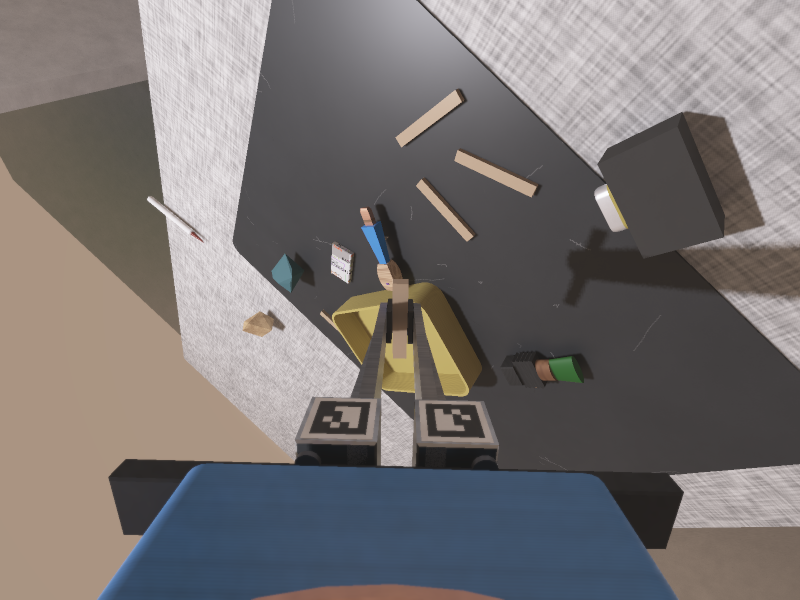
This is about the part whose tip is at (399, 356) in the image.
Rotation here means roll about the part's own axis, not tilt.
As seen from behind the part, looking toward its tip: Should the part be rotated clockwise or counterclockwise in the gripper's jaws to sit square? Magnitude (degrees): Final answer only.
0°
